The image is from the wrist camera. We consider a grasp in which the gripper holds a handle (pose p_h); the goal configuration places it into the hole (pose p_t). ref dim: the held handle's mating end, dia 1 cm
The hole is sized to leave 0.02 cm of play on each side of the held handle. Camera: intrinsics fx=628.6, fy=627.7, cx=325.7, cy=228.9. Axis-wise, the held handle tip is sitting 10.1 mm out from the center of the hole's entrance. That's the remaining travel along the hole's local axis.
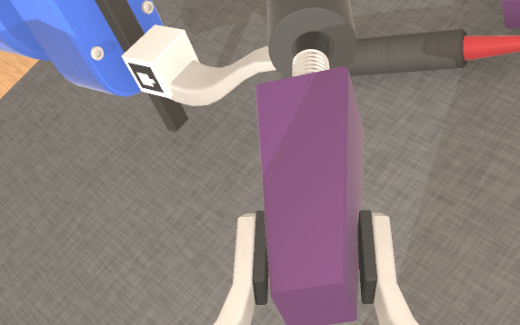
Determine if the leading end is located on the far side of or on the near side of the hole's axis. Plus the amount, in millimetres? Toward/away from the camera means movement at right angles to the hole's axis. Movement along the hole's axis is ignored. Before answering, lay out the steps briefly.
Leading end at (310, 63), hole at (313, 49)
Gap along the axis ≈ 10.1 mm
Pushed straight in, it lands at (308, 42)
Its miss has a component of 7.6 px to the near side
Scale that way ≈ 3.15 px/mm
Offset = 7.6 / 3.15 = 2.4 mm
So: 2.4 mm to the near side
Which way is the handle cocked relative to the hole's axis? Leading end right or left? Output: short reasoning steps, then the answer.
Leading end at (310, 63)
50 mm back along its center line: (313, 207)
If it were straight, that would be at (325, 203)
The difference has a component of 12.5 px left
At about 4.7 px/mm, that's 12.5 / 4.7 = 2.7 mm
Its back end leans asin(2.7 / 50) = 3° that way, so its leading end points right
So: Right
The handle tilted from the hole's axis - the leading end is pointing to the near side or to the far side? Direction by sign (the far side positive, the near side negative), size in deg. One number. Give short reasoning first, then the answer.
If it were straight, the handle would be seen about 35° from end-on
It's seen about 36° from end-on
Its back end leans 36 - 35 = 1° to the far side, so its leading end points to the near side
So: -1
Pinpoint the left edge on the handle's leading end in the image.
(292, 65)
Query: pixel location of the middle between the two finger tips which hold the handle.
(313, 222)
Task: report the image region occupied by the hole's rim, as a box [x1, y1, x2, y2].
[294, 32, 331, 65]
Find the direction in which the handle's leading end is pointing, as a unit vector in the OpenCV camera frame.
[-0.03, -0.78, 0.63]
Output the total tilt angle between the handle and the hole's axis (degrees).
3
